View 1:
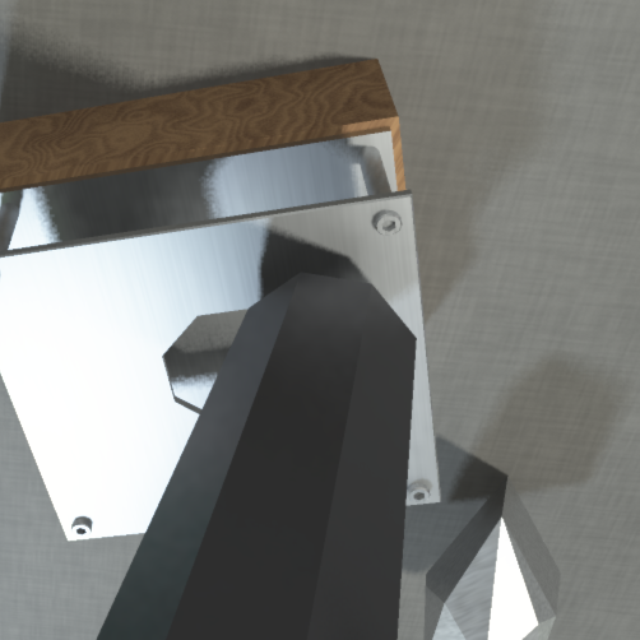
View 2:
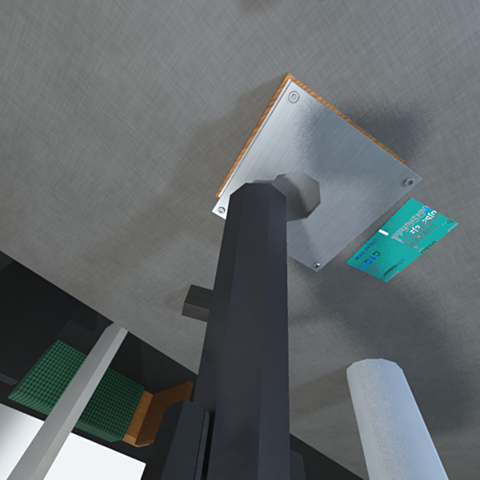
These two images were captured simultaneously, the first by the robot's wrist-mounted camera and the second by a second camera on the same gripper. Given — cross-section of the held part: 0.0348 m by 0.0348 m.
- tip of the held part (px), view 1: (326, 353)
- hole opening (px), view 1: (243, 369)
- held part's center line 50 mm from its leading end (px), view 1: (290, 499)
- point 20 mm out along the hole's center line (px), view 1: (245, 436)
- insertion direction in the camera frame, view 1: [0.04, -0.51, 0.86]
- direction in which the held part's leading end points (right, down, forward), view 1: [0.28, -0.27, 0.92]
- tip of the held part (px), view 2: (257, 204)
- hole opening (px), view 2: (292, 197)
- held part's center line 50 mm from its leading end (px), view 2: (252, 272)
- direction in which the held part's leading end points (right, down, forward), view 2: [0.11, -0.80, 0.58]
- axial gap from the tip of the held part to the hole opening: 11.1 mm
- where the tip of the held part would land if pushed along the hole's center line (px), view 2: (258, 196)
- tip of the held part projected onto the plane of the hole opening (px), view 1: (321, 318)
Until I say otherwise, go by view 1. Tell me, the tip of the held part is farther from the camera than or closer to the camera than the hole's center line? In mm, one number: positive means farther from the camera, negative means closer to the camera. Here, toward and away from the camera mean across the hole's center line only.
-13.5
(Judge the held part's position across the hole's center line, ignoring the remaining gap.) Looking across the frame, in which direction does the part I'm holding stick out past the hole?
To the right.
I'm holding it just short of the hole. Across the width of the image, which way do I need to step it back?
To the left.
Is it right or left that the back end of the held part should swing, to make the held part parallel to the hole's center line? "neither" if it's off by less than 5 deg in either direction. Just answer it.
right
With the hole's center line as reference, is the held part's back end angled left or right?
left
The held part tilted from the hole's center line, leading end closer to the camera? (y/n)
no
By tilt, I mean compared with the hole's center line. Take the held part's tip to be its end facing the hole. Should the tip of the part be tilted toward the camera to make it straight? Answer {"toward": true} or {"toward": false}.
{"toward": true}
